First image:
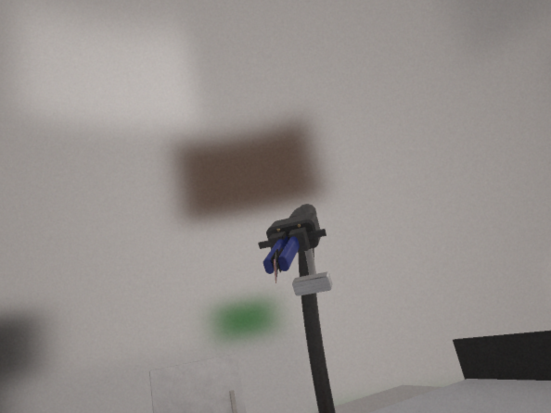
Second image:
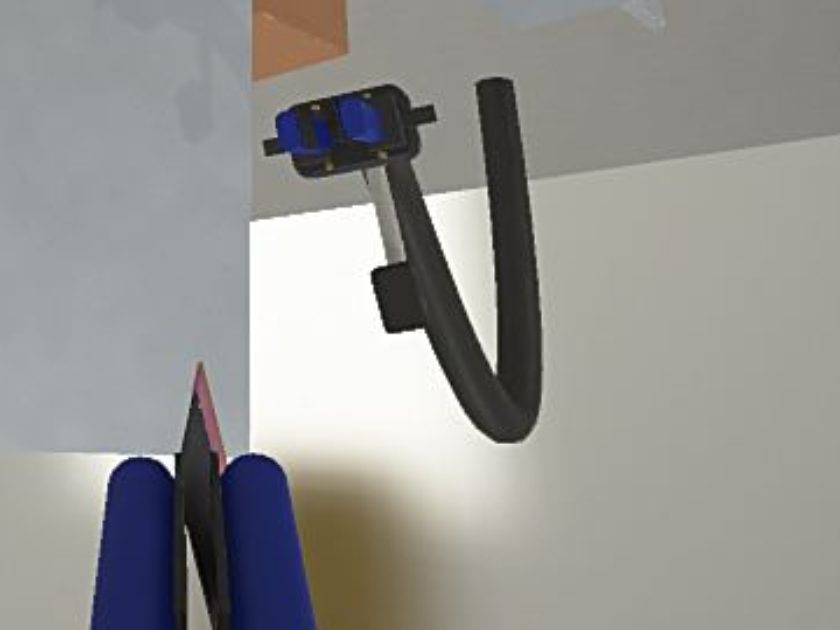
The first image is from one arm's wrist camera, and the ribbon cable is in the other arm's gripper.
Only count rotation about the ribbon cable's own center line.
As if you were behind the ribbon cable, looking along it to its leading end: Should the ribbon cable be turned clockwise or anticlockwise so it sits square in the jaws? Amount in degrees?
clockwise, 12°
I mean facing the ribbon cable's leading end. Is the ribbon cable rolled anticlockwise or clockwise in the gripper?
clockwise
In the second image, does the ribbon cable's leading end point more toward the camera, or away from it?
away
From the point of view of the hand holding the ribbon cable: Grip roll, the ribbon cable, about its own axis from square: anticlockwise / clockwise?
anticlockwise
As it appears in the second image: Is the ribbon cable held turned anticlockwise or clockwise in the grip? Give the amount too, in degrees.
anticlockwise, 12°
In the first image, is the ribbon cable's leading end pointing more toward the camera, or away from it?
toward
